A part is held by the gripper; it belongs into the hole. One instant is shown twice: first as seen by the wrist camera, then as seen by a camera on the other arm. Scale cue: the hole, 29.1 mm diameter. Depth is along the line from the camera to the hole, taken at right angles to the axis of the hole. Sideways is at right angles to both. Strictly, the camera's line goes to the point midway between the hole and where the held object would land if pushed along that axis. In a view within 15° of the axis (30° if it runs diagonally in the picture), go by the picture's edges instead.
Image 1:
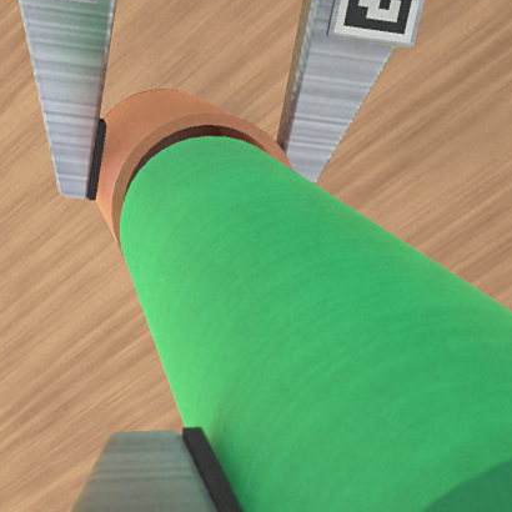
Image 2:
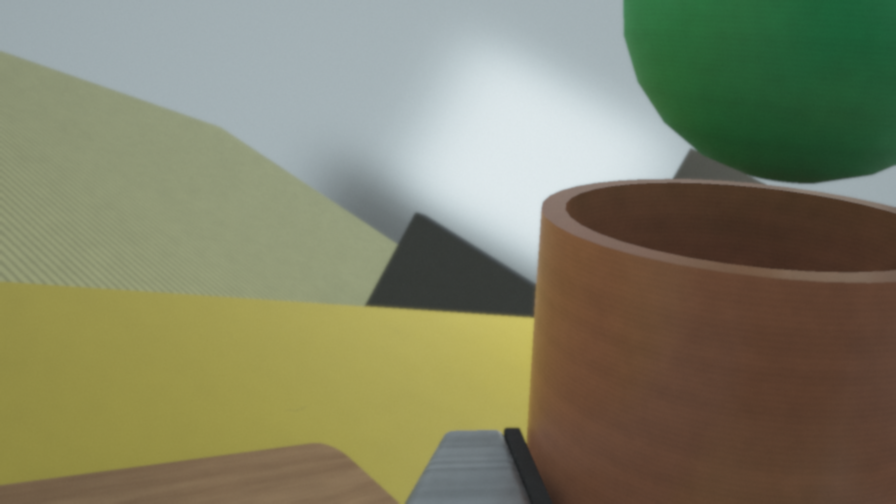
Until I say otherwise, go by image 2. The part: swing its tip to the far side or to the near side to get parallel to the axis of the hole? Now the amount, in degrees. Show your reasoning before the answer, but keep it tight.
If it were straight, the part would be seen about 81° from end-on
It's seen about 82° from end-on
Its tail end leans 82 - 81 = 1° to the far side, so its tip points to the near side
So: 1° to the far side
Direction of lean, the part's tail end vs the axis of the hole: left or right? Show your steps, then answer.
Tip at (781, 176)
10 mm back along its center line: (805, 49)
If it were straight, that would be at (801, 49)
The difference has a component of 4.5 px right
At about 14.18 px/mm, that's 4.5 / 14.18 = 0.3 mm
Its tail end leans asin(0.3 / 10) = 2° that way, so its tip points left
So: Right
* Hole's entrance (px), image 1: (206, 208)
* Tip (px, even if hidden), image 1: (196, 208)
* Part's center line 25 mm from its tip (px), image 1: (225, 245)
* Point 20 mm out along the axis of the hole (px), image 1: (233, 235)
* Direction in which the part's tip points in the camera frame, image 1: [-0.07, -0.19, 0.98]
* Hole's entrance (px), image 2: (744, 217)
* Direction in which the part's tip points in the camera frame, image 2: [-0.06, 0.96, 0.27]
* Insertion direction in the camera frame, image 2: [-0.03, 0.96, 0.28]
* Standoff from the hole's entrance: 3.5 mm
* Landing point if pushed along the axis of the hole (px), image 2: (775, 218)
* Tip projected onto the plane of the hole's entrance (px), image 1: (192, 204)
